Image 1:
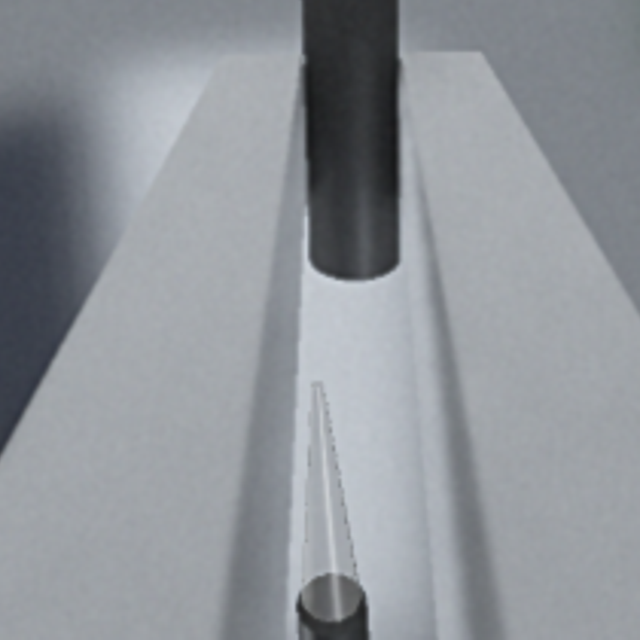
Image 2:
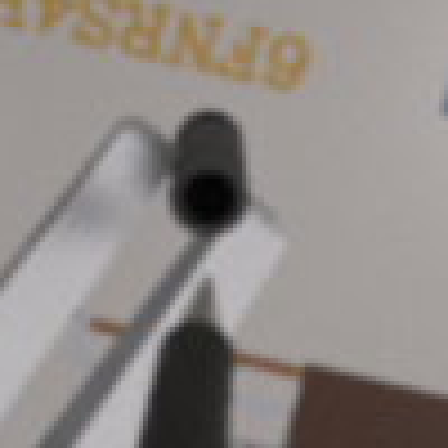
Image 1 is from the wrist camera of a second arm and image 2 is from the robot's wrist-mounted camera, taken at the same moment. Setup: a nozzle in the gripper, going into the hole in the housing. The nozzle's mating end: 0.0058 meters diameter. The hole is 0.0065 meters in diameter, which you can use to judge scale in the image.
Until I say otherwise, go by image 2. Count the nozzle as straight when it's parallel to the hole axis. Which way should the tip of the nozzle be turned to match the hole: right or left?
Left
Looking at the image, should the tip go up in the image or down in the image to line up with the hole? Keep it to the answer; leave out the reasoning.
up
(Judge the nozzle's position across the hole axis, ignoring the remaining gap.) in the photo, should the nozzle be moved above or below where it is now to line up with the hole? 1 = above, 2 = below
1
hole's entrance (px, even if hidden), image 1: (354, 255)
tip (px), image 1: (317, 384)
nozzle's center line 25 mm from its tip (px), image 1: (332, 618)
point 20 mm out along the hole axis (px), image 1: (358, 438)
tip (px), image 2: (207, 280)
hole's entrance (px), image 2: (209, 197)
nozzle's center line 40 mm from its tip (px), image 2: (185, 428)
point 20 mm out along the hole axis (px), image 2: (209, 246)
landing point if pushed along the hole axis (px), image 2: (207, 254)
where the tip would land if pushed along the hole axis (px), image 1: (314, 287)
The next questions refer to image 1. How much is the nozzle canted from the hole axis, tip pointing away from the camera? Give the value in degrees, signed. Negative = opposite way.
1.4
